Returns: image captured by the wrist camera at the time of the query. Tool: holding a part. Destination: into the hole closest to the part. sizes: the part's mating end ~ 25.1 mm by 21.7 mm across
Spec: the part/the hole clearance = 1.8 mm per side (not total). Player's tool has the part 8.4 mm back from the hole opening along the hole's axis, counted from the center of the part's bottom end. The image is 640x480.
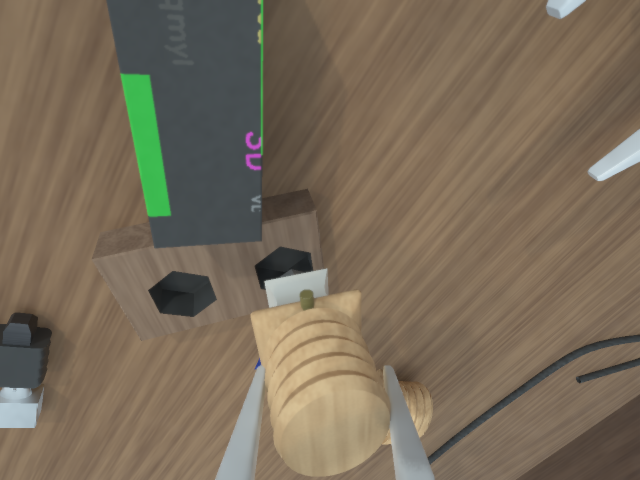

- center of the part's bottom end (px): [292, 282]
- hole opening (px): [285, 271]
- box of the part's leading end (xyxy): [277, 269, 308, 294]
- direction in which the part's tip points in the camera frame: [-0.25, -0.58, 0.78]
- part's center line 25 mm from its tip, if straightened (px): [304, 325]
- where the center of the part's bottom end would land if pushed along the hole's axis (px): [289, 269]
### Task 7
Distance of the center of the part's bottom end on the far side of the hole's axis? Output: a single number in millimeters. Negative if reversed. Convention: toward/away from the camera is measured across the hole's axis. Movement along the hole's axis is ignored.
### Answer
0
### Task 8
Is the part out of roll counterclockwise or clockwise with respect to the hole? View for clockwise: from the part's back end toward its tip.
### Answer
clockwise
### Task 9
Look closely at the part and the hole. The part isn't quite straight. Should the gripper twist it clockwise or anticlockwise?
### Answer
anticlockwise
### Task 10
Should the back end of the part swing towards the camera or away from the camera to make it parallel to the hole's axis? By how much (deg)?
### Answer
1 deg away
